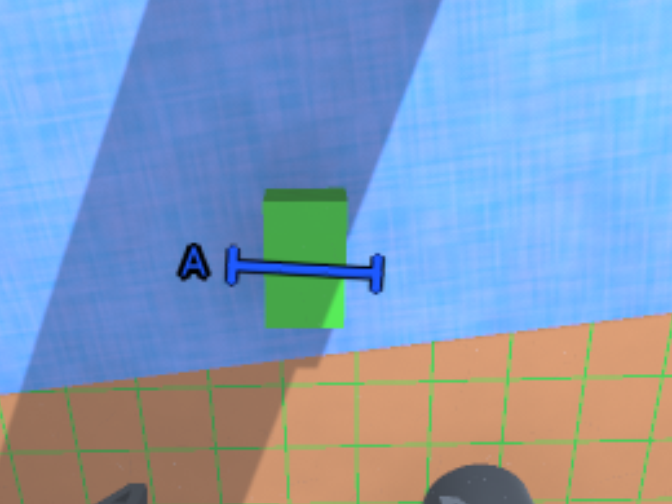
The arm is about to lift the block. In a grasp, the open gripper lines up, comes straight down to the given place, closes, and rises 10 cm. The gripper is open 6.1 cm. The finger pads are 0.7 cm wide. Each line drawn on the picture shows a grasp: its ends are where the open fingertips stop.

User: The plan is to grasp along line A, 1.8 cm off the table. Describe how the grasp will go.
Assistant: It's held firmly, and lifts cleanly.
